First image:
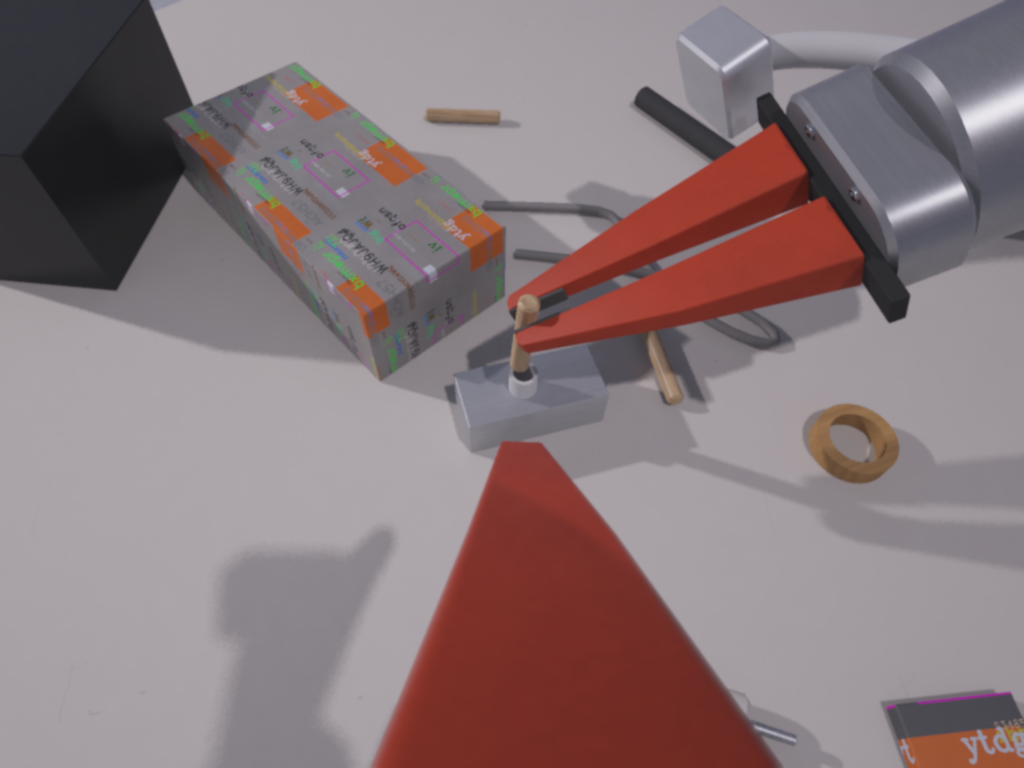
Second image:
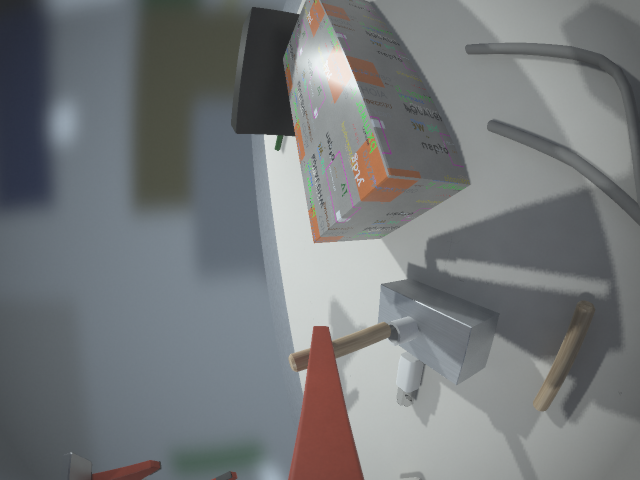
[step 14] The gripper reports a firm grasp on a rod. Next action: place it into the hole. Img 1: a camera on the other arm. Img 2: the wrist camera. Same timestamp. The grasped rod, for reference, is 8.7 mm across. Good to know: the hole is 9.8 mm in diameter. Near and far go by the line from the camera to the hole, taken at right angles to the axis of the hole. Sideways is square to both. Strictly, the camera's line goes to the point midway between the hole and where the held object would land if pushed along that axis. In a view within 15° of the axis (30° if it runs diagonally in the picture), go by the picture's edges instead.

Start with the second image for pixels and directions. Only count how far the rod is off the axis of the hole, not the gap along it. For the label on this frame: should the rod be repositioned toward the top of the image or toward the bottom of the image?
Bottom
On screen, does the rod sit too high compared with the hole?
Yes
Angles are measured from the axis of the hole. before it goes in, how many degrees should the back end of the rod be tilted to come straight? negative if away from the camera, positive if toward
+3°
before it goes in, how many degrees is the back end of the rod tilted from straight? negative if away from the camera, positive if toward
-3°
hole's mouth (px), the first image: (523, 372)
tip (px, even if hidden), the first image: (519, 365)
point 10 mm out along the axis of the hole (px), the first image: (524, 360)
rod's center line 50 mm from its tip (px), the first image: (529, 303)
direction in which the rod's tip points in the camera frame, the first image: [-0.07, 0.45, 0.89]
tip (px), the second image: (387, 328)
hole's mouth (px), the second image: (392, 333)
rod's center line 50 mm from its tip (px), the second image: (293, 363)
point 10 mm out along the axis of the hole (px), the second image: (376, 338)
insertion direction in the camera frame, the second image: [0.92, -0.06, 0.39]
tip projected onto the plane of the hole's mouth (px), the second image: (391, 327)
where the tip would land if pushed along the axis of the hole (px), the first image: (519, 368)
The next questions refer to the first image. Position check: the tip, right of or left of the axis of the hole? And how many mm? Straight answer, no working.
left, 2.2 mm
